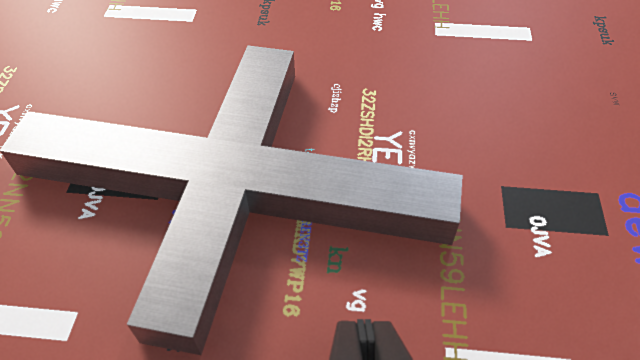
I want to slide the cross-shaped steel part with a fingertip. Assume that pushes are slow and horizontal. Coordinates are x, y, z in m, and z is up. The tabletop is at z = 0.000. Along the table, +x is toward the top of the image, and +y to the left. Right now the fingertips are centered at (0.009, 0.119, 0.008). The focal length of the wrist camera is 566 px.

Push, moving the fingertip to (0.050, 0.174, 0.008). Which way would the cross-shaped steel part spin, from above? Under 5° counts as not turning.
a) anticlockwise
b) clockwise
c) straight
b

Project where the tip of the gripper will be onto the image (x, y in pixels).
(189, 213)

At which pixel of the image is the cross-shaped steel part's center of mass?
(228, 174)

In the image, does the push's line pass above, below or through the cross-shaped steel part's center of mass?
Below it

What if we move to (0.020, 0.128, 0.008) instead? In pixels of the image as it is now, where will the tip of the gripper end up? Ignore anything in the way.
(333, 297)

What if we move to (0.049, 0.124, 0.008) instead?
(343, 217)

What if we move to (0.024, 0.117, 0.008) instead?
(370, 284)

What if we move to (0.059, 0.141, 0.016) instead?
(290, 177)

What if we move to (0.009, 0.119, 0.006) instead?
(363, 338)
